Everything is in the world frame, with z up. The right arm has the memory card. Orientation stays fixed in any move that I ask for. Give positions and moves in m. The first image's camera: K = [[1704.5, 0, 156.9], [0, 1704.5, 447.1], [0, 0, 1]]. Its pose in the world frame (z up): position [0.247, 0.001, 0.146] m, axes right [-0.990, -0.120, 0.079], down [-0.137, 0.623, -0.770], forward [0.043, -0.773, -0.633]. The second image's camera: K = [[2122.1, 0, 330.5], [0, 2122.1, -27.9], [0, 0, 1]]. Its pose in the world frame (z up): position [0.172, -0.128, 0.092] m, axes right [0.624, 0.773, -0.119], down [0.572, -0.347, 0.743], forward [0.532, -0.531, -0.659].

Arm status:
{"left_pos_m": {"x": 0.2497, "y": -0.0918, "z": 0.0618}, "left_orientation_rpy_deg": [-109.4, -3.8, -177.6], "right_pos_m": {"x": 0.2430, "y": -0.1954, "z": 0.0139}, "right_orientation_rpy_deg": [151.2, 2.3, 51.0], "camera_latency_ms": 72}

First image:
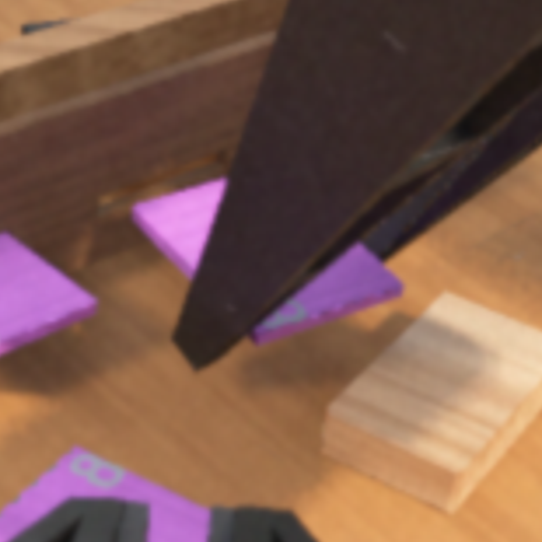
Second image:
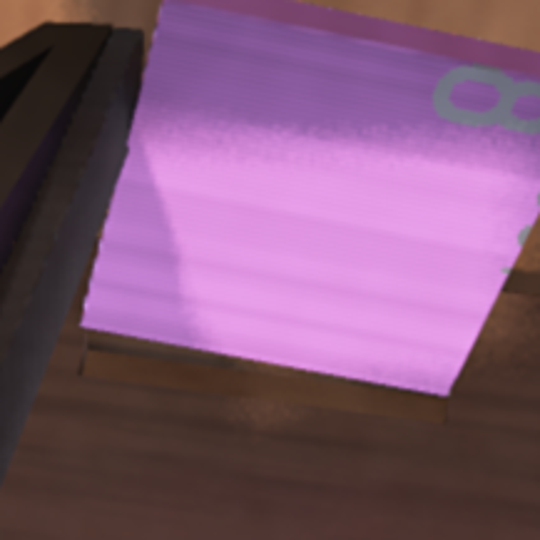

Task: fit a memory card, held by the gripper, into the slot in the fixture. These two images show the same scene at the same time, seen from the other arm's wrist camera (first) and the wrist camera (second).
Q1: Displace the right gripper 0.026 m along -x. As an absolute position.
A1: {"x": 0.2170, "y": -0.1954, "z": 0.0139}
